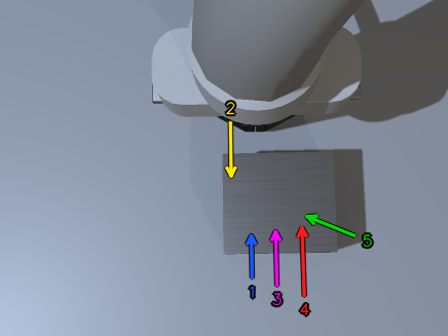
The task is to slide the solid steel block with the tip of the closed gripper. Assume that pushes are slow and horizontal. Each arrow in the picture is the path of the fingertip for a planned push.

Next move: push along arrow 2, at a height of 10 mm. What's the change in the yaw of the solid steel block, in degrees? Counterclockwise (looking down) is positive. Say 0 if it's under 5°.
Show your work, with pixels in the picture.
The push goes from (230, 122) to (231, 176).
In the picture, it goes mostly down.
The center of mass is at (277, 205).
The push's line passes left of the center of mass.
Pushing down, left of the center of mass, turns it counterclockwise.
Answer: 11
